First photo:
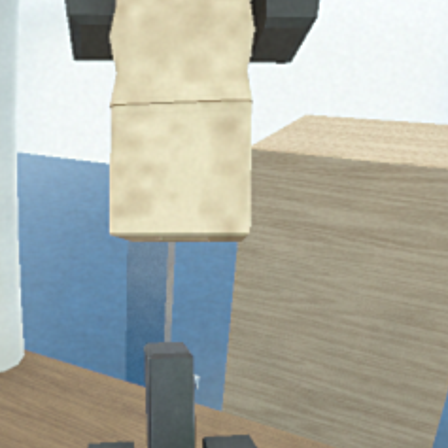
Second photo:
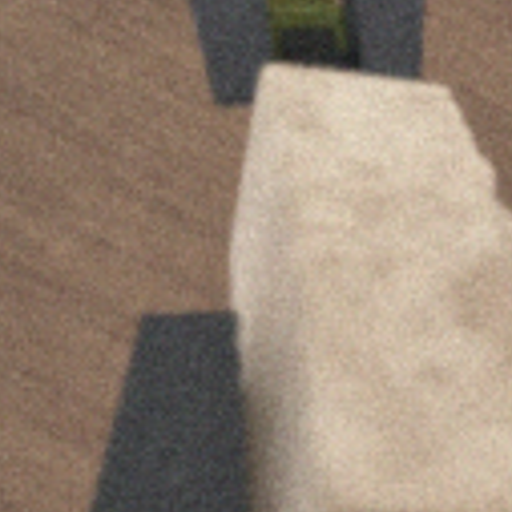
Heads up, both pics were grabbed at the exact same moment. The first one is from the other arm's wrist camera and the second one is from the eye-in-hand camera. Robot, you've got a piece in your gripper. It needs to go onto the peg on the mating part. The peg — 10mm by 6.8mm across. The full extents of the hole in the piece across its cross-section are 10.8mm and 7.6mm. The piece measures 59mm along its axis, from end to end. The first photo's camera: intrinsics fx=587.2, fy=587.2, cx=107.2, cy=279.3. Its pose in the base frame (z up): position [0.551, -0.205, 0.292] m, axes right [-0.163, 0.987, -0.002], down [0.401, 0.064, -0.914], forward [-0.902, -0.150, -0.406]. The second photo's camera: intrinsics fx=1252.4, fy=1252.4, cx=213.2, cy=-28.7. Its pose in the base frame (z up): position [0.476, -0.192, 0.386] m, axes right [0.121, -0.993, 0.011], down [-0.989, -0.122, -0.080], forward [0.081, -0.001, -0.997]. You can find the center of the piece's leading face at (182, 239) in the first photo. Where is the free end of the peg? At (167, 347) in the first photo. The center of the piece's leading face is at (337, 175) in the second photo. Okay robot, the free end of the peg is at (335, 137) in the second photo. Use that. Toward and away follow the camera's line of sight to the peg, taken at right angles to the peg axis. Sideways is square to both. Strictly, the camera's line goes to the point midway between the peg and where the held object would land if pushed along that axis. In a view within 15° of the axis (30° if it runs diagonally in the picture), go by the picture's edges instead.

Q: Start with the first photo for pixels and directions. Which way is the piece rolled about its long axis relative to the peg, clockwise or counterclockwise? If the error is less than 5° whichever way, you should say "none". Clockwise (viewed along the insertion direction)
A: clockwise
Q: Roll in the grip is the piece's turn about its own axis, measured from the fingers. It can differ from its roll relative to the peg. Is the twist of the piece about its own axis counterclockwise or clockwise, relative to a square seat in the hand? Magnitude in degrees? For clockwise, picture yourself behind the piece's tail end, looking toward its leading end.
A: clockwise, 11°
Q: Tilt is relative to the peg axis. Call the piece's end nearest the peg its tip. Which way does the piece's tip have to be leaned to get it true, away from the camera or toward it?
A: Away
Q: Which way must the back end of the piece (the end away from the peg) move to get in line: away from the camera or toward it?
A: Toward it
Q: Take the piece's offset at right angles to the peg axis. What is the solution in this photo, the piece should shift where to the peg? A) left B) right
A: A
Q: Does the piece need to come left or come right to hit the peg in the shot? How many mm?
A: Left, 2.7 mm
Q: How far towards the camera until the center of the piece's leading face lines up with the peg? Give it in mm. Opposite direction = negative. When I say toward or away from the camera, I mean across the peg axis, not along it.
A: -2.9
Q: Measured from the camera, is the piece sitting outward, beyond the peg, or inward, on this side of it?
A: Inward
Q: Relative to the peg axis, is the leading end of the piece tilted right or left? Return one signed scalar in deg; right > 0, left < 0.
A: -2
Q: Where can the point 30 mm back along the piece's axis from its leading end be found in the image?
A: (185, 36)
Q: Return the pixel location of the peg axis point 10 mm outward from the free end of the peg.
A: (165, 284)
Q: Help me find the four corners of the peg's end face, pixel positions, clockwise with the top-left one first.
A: (146, 342), (182, 341), (190, 352), (150, 354)
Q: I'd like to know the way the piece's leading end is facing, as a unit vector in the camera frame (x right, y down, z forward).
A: [-0.01, 1.00, 0.02]
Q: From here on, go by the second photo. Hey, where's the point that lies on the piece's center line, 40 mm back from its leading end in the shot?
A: (400, 447)
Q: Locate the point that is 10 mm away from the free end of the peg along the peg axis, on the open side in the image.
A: (350, 174)
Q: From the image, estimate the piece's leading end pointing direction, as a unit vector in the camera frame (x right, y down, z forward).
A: [-0.01, -0.31, 0.95]
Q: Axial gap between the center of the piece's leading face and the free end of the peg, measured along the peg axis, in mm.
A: 16.9 mm
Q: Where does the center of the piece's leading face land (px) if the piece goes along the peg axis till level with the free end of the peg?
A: (314, 112)
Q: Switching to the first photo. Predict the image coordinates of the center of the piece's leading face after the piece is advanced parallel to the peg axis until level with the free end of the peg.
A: (185, 350)
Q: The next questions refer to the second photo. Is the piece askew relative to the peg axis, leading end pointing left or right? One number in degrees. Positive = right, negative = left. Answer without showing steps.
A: 3
